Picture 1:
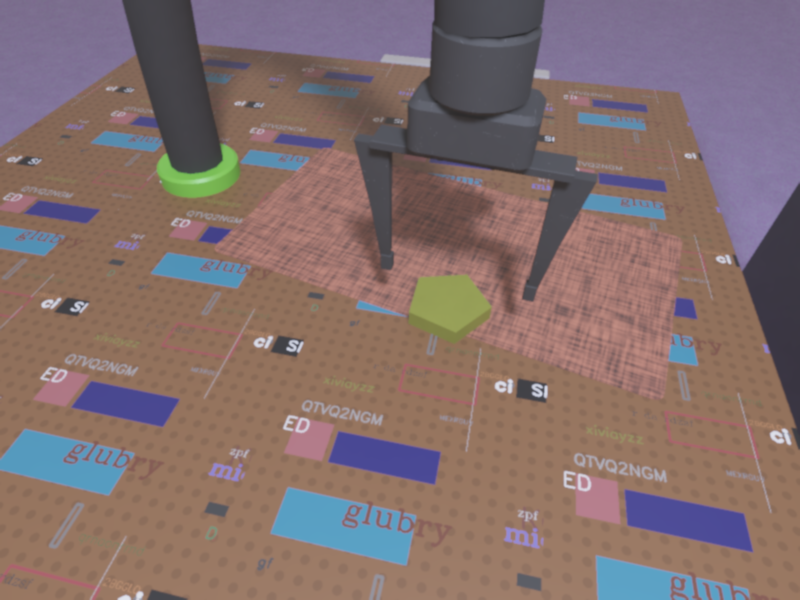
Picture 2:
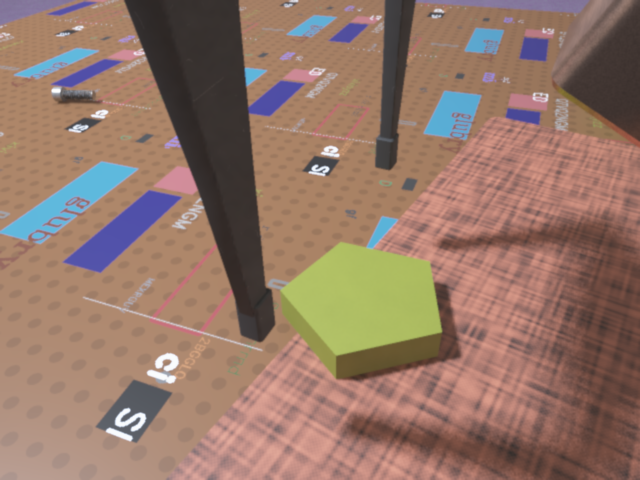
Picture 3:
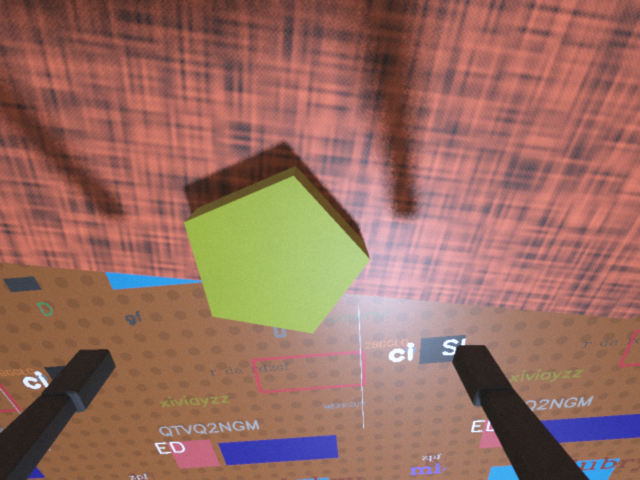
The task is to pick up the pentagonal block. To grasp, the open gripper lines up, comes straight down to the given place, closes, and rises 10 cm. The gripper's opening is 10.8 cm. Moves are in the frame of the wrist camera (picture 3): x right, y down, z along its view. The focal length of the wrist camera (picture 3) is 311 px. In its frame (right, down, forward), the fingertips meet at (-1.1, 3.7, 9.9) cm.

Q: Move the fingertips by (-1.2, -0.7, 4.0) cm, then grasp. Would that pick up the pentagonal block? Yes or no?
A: Yes

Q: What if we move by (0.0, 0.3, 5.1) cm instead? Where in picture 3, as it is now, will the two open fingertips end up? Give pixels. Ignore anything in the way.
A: (184, 324) and (408, 322)

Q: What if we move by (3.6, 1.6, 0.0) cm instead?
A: (226, 409) and (564, 404)
